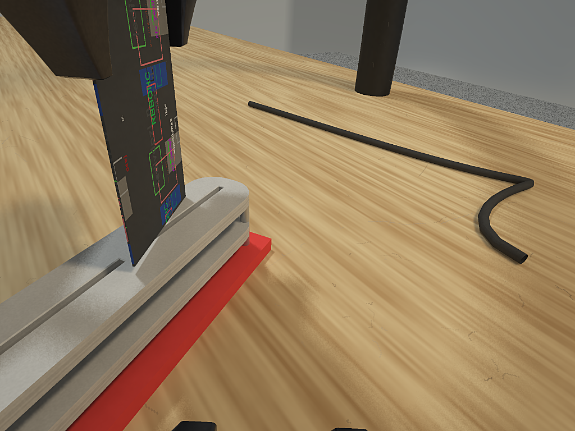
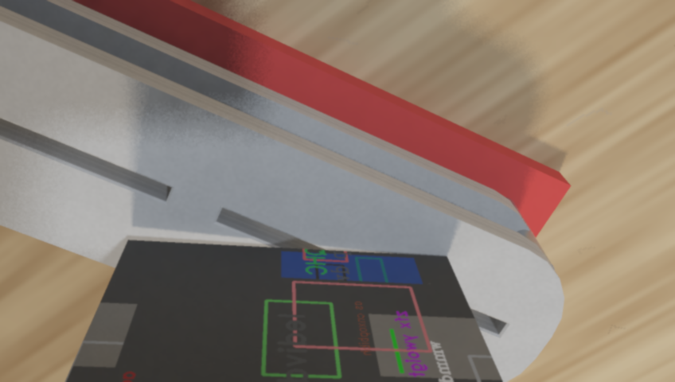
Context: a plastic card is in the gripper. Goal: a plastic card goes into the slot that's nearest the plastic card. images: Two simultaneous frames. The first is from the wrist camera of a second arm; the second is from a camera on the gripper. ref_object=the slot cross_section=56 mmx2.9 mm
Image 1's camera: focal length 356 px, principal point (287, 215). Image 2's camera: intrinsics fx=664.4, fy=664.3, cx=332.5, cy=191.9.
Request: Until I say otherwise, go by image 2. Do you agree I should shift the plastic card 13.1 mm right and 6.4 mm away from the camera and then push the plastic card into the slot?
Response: Not yet. Swing the plastic card's back end 3° left, pivoting on its tip. Twist it 20° clockwise, as seen from its back end. Then make that move, and slide it straight in.
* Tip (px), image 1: (163, 226)
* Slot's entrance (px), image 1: (186, 212)
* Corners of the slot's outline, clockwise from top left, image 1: (136, 245), (218, 185), (223, 187), (142, 247)
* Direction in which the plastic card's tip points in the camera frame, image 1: [-0.05, 0.86, 0.50]
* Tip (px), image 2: (291, 249)
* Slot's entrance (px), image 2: (367, 275)
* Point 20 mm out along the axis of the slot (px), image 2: (376, 347)
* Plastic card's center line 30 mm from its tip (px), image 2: (293, 364)
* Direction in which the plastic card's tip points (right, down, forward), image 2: [-0.07, -0.41, 0.91]
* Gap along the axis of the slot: 1.4 mm
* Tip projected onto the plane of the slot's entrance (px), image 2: (291, 245)
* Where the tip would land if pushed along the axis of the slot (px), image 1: (163, 229)

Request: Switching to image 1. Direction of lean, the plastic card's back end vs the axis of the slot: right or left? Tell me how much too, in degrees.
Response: Right, 1°
